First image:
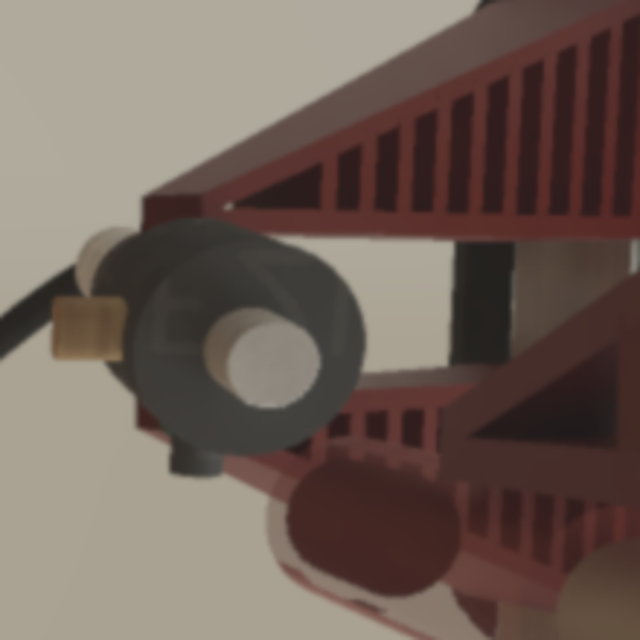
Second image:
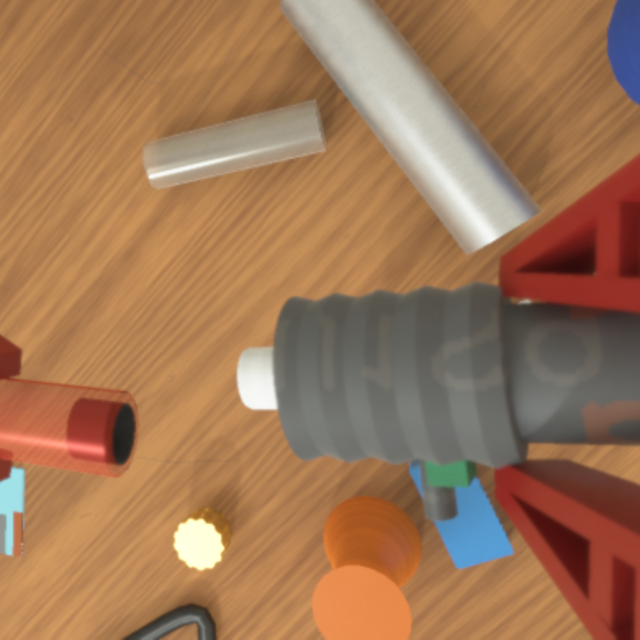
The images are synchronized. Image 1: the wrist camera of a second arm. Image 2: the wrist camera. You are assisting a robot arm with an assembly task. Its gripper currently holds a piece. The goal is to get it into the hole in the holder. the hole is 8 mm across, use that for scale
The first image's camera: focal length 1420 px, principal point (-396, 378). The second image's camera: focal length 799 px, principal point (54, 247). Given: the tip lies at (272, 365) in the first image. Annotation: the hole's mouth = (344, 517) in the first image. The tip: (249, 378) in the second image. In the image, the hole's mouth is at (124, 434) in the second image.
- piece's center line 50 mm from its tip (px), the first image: (133, 277)
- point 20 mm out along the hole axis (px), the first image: (217, 474)
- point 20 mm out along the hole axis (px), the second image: (281, 455)
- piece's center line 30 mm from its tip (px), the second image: (547, 371)
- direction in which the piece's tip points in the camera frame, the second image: [-0.81, 0.11, 0.58]
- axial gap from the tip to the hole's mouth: 17 mm
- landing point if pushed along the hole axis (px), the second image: (117, 365)
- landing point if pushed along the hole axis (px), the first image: (389, 381)

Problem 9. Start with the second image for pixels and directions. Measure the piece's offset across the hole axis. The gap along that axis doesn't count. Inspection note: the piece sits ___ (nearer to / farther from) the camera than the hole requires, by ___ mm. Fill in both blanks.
Nearer to, 4 mm

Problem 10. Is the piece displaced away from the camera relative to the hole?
No

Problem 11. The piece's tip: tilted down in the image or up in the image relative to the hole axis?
down

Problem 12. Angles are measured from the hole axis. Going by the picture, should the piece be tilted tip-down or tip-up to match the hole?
tip-up

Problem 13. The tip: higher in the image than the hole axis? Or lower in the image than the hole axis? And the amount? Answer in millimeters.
higher, 8 mm

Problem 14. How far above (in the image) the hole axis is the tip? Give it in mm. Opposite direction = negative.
+8

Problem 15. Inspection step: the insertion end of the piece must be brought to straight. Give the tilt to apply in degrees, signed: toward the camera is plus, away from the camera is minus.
10°

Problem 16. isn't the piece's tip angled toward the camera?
no

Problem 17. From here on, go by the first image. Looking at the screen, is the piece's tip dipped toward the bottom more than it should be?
Yes

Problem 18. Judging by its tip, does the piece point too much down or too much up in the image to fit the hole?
down
